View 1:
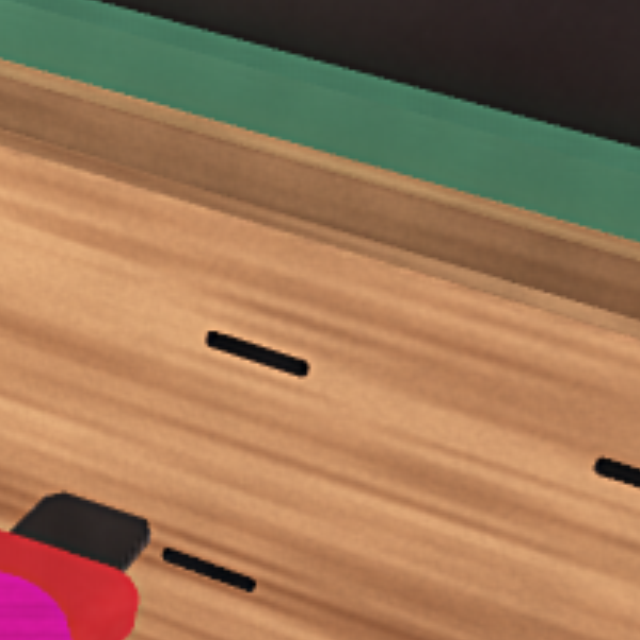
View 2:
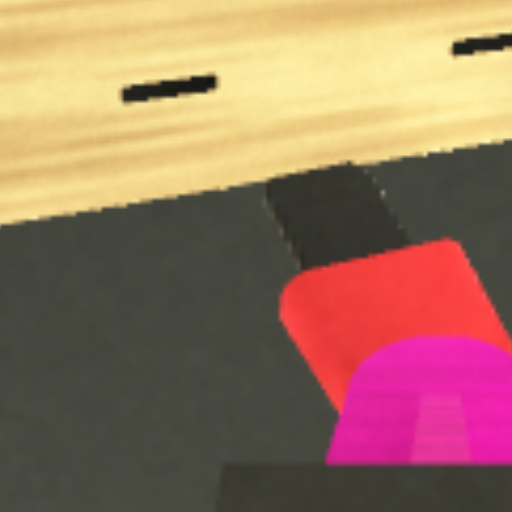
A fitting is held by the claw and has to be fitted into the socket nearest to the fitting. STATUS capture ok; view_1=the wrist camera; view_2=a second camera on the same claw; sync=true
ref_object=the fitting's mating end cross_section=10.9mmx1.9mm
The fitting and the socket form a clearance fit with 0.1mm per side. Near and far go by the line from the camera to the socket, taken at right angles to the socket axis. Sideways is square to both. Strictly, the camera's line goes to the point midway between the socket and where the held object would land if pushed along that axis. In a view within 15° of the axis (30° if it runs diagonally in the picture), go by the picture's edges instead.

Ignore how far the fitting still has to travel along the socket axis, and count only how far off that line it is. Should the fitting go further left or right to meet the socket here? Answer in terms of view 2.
left
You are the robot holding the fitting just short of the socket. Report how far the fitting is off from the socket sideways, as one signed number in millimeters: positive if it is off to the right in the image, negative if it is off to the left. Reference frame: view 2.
+6.4 mm
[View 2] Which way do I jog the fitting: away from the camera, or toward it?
away
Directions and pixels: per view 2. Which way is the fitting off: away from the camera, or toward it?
toward
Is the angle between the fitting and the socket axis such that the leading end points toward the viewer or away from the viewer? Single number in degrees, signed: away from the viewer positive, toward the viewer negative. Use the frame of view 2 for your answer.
-9
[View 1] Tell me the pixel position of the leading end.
(103, 512)
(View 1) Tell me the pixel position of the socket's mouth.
(256, 353)
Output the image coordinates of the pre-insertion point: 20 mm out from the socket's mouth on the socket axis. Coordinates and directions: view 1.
(189, 454)
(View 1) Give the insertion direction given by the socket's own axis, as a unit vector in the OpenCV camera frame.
[0.44, -0.52, 0.73]
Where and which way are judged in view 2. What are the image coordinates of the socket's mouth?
(170, 88)
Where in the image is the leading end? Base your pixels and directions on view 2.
(310, 175)
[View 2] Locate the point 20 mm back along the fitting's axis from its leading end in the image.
(392, 318)
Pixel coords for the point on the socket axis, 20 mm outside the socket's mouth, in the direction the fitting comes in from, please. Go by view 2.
(232, 178)
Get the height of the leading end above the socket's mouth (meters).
0.0277 m
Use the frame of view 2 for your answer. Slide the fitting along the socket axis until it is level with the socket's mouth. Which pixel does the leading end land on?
(215, 50)
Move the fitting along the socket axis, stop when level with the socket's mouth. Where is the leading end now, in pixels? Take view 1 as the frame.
(203, 369)
